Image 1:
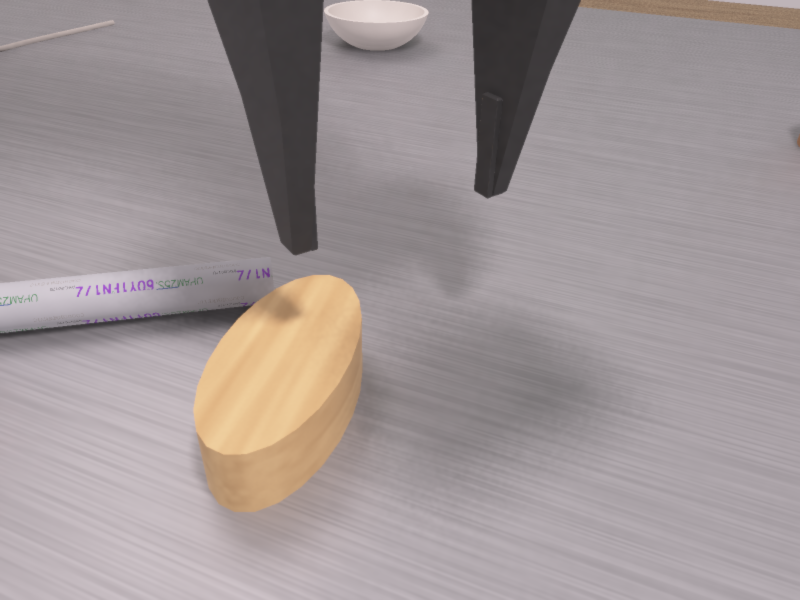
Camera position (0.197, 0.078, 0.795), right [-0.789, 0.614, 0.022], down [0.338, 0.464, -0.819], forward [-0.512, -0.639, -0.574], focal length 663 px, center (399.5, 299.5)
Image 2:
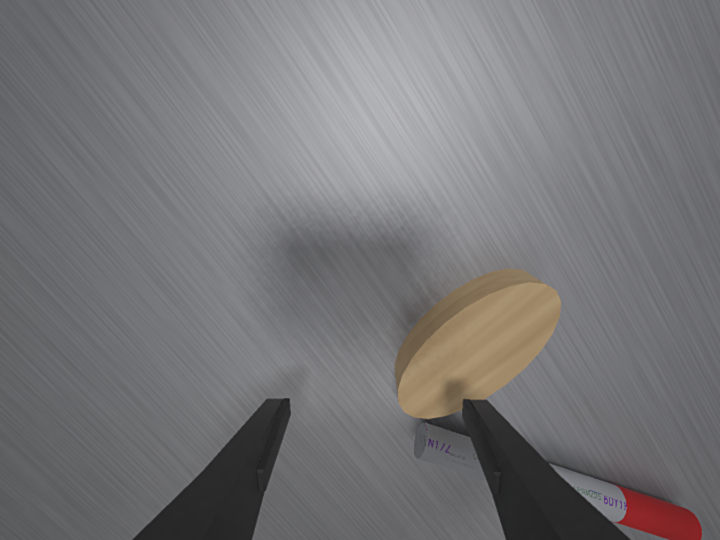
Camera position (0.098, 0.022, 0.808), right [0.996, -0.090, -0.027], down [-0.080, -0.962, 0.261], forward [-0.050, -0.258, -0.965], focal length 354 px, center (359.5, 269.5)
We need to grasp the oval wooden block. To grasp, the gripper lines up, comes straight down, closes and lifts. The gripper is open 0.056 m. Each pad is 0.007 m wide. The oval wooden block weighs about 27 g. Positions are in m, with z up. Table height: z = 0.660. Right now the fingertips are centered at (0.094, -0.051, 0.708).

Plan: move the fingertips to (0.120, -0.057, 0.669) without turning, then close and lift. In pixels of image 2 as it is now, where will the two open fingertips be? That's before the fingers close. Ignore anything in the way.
(370, 358) and (500, 358)

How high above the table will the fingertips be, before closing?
0.009 m

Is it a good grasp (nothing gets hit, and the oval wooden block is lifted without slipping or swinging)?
No

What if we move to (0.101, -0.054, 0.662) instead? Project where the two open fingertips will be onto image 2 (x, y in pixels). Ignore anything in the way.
(329, 348) and (453, 348)

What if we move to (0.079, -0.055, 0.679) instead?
(273, 371) and (409, 371)
